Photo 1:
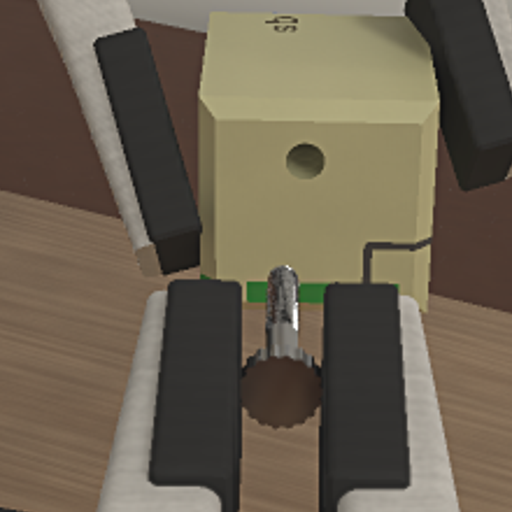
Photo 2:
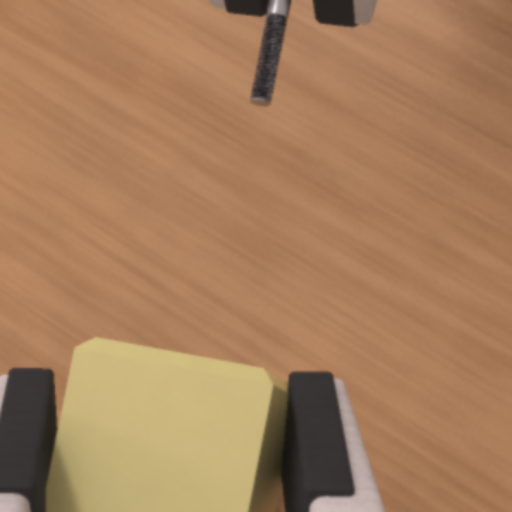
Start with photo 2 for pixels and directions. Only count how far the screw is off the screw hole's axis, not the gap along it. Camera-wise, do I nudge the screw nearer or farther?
farther

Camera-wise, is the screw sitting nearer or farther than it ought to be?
nearer

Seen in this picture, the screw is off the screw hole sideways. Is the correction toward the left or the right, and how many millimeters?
Toward the left, 2 mm
